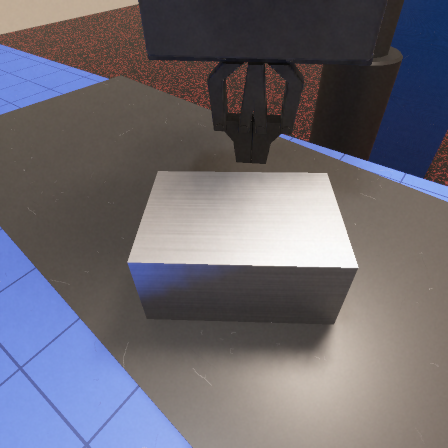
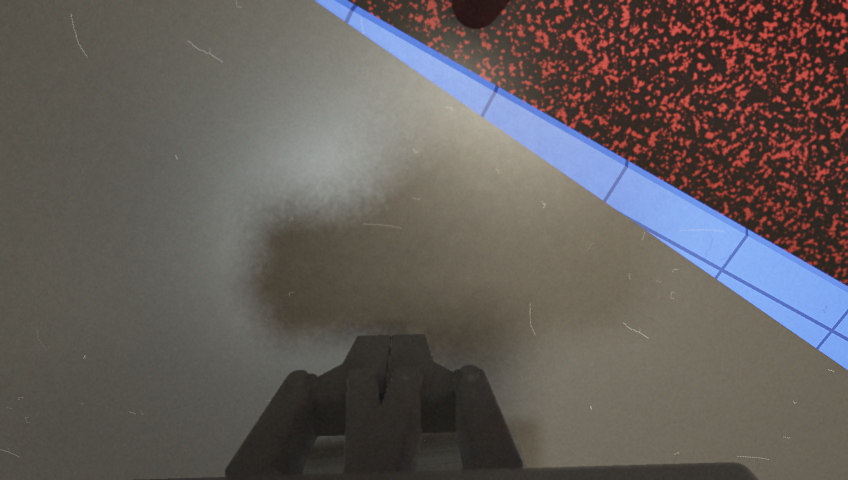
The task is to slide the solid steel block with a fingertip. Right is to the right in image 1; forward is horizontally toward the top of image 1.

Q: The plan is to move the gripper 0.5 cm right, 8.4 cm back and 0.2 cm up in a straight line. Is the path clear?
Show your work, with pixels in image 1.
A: Path of the gripper's tip: (251, 158) to (273, 247)
Height above the table: 2.1 cm to 2.3 cm
After 4.2 cm, a finger hits the solid steel block at (293, 173).
Answer: No
